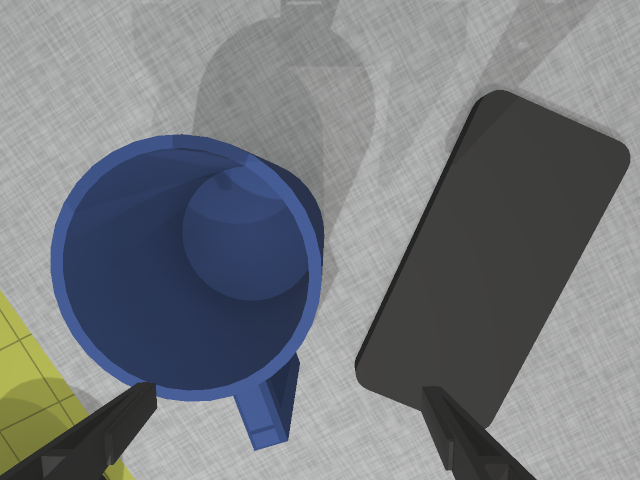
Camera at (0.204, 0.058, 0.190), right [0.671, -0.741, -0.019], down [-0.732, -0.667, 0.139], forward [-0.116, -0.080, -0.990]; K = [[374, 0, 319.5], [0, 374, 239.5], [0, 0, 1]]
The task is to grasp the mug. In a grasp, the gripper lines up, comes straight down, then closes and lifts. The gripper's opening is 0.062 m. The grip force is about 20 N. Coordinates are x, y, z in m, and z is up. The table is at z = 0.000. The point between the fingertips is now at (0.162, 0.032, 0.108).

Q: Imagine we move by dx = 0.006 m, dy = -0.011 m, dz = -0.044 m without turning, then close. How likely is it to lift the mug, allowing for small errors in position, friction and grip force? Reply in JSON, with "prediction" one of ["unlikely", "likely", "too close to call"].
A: {"prediction": "too close to call"}

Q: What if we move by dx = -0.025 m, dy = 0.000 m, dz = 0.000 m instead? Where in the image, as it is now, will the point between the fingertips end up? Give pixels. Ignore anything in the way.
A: (220, 466)

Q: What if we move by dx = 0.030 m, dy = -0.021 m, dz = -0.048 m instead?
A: (400, 302)
